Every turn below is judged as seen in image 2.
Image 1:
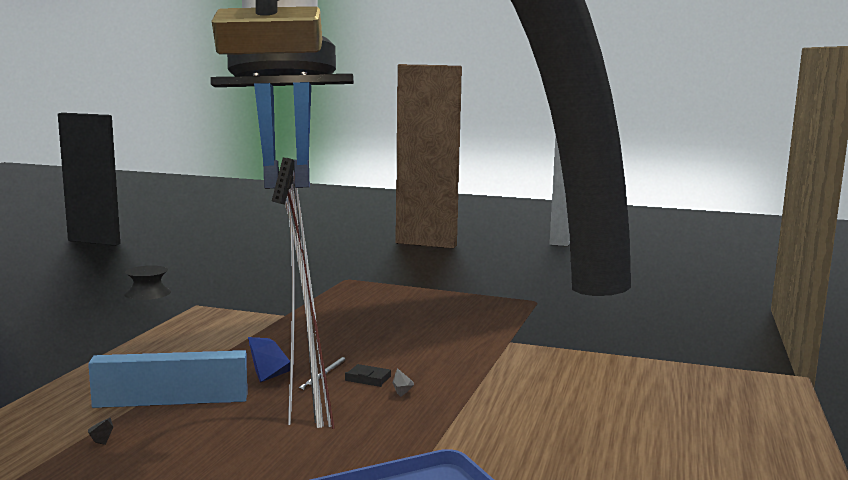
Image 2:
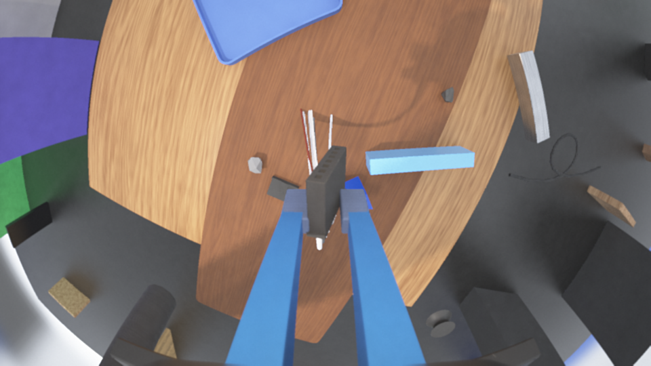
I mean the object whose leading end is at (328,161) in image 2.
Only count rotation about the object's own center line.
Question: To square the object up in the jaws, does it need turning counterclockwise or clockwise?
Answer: counterclockwise
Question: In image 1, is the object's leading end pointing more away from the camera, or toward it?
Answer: toward
